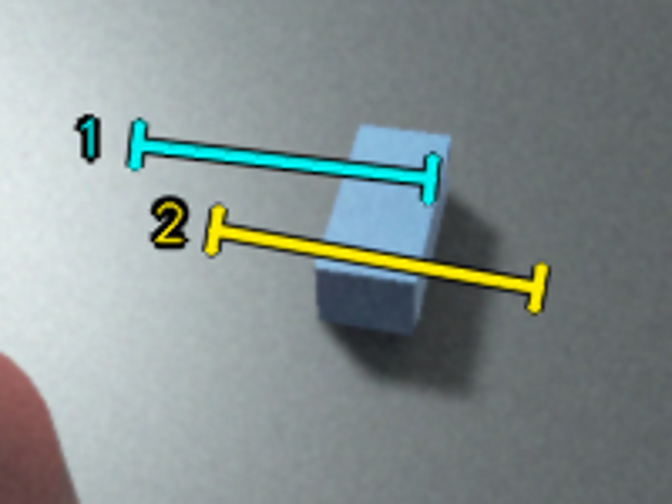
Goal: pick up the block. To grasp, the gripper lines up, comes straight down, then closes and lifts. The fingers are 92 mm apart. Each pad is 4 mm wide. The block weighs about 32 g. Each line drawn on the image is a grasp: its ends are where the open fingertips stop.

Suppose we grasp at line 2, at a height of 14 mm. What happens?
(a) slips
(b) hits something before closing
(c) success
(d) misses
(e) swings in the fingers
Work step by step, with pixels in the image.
Open fingertips: (215, 230) and (538, 288)
Way in: clear.
The fingers overlap it by 7 mm from their tips.
Width at the pads: 26 mm
Once gripped, the pads press on it head-on.
Weight: about 32 g
Center of mass: (386, 225), 17 mm horizontally from the middle of where it's gripped
The pads can hold that.
Answer: c
